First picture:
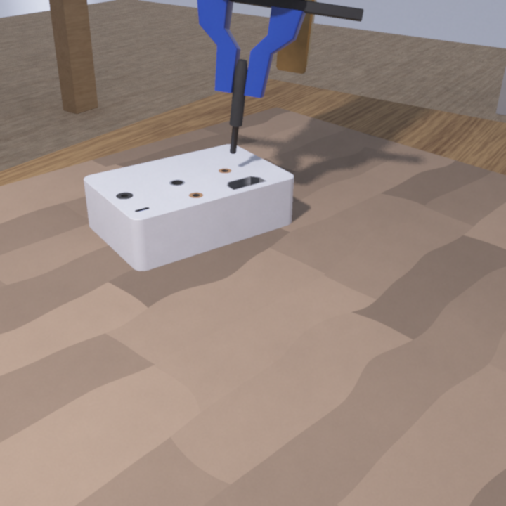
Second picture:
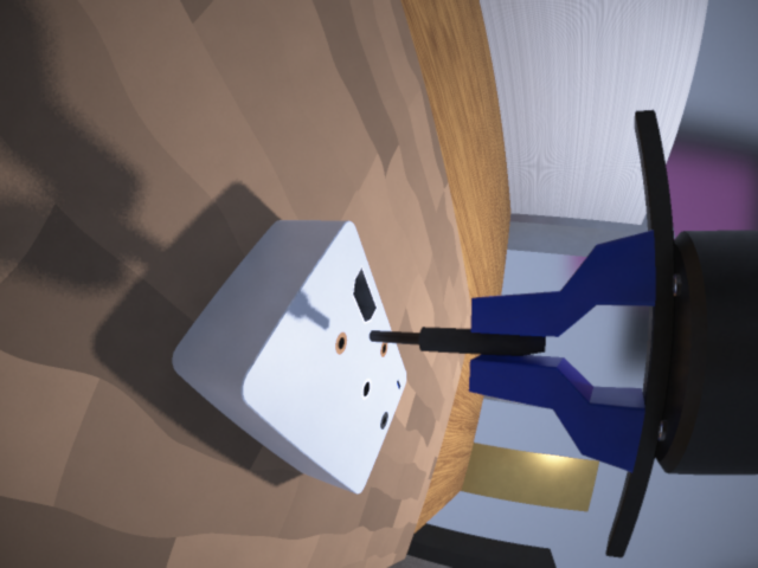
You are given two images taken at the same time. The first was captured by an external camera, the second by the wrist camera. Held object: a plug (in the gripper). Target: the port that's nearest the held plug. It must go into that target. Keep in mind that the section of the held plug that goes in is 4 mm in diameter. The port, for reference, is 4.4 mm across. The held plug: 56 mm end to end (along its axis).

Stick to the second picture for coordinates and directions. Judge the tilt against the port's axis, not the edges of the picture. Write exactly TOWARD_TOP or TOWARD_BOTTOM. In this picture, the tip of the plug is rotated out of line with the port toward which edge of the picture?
TOWARD_BOTTOM

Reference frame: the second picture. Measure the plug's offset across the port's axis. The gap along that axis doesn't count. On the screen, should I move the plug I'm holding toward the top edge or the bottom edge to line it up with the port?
bottom

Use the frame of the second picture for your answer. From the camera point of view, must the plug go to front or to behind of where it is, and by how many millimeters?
To behind, 2 mm

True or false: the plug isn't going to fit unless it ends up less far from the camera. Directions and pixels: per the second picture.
False

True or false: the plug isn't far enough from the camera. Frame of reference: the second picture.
True
